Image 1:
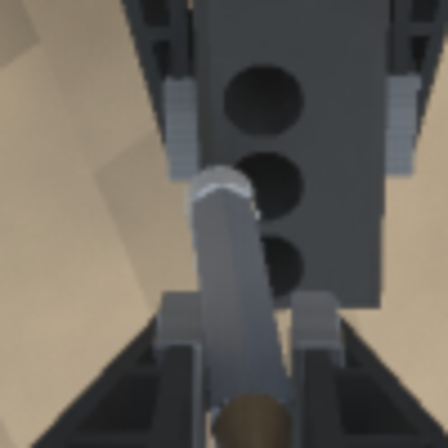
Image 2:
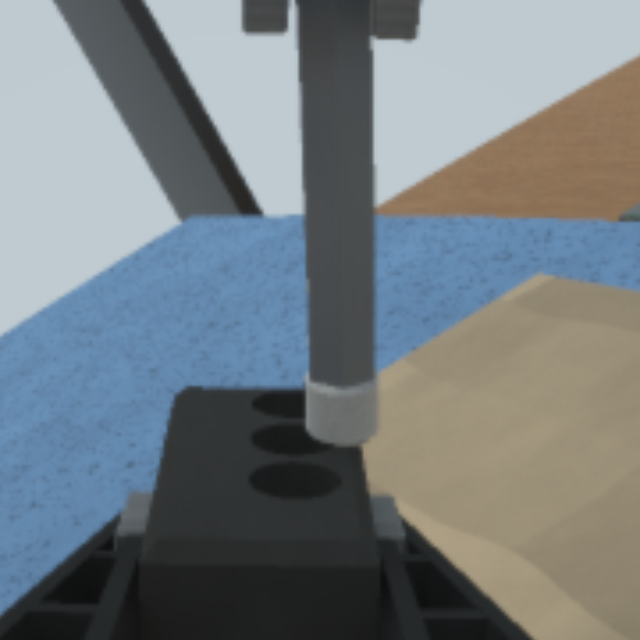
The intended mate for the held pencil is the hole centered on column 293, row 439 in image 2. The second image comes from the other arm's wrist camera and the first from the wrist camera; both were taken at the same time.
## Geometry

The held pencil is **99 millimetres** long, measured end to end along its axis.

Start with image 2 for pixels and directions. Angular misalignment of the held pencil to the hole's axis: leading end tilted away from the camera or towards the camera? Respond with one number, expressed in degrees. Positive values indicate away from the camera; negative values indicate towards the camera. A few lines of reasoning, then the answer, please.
If it were straight, the held pencil would be seen about 69° from end-on
It's seen about 60° from end-on
Its back end leans 69 - 60 = 9° towards the camera, so its leading end points away from the camera
Answer: 9
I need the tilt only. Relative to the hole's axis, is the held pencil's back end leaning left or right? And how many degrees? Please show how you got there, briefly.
Leading end at (342, 432)
50 mm back along its center line: (335, 98)
If it were straight, that would be at (355, 88)
The difference has a component of 19.6 px left
At about 7.56 px/mm, that's 19.6 / 7.56 = 2.6 mm
Its back end leans asin(2.6 / 50) = 3° that way, so its leading end points right
Answer: Left, 3°
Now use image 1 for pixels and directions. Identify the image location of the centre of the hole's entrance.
(265, 186)
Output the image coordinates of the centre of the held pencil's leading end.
(219, 196)
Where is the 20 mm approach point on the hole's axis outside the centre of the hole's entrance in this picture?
(267, 249)
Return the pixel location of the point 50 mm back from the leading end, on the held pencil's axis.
(238, 326)
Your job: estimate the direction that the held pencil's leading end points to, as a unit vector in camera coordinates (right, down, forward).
[-0.05, -0.48, 0.88]
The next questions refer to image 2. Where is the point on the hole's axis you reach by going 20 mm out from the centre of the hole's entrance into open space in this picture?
(296, 306)
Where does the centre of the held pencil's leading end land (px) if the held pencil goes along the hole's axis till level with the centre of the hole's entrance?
(342, 437)
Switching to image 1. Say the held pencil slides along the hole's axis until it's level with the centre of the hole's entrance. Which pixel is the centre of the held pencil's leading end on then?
(219, 193)
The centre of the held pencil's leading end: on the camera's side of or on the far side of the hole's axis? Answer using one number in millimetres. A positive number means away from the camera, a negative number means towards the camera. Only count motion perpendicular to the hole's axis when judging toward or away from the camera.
1.1
